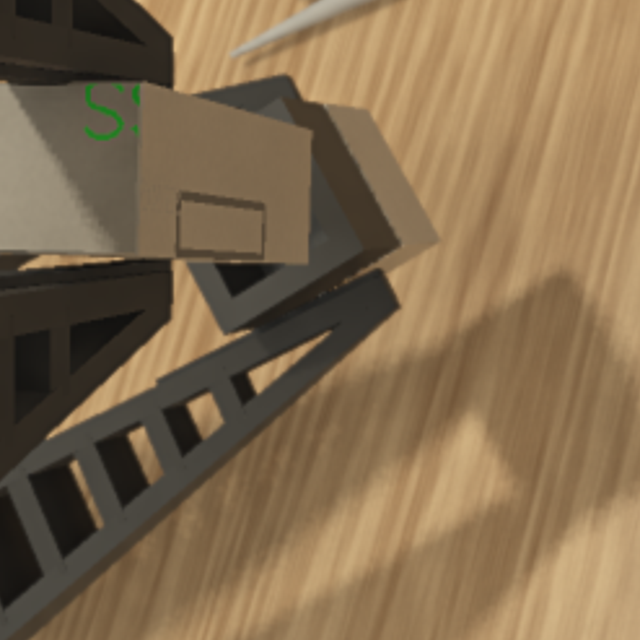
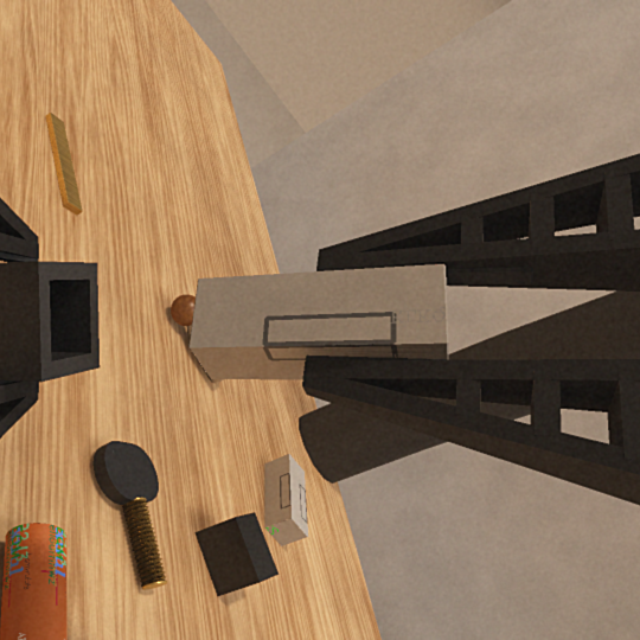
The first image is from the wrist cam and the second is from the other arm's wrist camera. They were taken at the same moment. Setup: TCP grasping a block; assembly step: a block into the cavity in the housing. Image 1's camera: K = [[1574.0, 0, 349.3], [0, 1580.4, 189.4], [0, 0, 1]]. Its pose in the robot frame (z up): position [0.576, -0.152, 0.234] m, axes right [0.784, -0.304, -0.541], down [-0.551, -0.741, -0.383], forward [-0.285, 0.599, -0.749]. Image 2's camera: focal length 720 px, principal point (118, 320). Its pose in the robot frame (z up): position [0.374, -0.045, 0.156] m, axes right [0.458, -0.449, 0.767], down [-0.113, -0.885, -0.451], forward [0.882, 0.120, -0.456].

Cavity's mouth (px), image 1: (251, 217)
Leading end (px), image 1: (248, 196)
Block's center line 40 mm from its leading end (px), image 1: (92, 172)
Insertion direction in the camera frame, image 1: [0.34, 0.00, 0.94]
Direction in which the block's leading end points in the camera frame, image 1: [0.31, 0.06, 0.95]
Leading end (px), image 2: (203, 330)
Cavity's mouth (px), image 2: (71, 318)
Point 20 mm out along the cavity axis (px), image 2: (158, 319)
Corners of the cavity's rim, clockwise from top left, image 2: (49, 280), (89, 279), (91, 353), (51, 361)
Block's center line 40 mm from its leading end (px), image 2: (412, 324)
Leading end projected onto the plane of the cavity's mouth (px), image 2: (96, 328)
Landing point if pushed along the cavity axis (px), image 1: (325, 195)

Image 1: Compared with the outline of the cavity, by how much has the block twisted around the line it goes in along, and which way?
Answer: Clockwise, 31°.

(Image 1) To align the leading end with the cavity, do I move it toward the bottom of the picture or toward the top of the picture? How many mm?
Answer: Down, 2.6 mm

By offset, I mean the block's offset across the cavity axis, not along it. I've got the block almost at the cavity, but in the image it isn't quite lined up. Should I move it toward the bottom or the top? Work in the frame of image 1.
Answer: bottom

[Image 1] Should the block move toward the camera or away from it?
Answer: away

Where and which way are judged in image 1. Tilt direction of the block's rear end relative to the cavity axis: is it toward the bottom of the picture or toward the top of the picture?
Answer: Up

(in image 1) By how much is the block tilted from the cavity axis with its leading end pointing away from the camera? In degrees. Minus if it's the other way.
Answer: 2

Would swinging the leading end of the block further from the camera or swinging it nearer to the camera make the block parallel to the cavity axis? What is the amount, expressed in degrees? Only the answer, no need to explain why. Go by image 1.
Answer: Nearer, 2°
